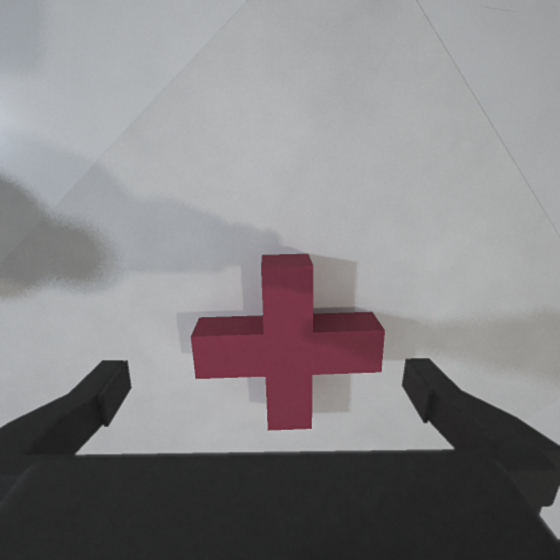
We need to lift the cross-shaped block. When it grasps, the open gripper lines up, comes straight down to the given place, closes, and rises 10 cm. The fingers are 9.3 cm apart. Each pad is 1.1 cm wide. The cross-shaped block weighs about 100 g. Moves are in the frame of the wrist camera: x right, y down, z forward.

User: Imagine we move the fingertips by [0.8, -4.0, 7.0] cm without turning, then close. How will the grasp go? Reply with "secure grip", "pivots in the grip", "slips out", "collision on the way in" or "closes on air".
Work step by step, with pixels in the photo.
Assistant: Open fingertips: [200, 264] and [372, 265]
Their height above the table: 0.9 cm
Way in: clear.
The fingers overlap it by 1.5 cm from their tips.
Width at the pads: 2.5 cm
Once gripped, the pads press on it head-on.
Weight: about 100 g
Center of mass: [287, 344], 4.7 cm horizontally from the middle of where it's gripped
The pads can hold that.
Answer: secure grip

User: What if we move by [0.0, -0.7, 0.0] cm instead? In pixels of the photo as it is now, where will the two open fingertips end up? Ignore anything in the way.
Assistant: [130, 352] and [403, 351]

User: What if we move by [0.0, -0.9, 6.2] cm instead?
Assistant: [181, 323] and [361, 323]
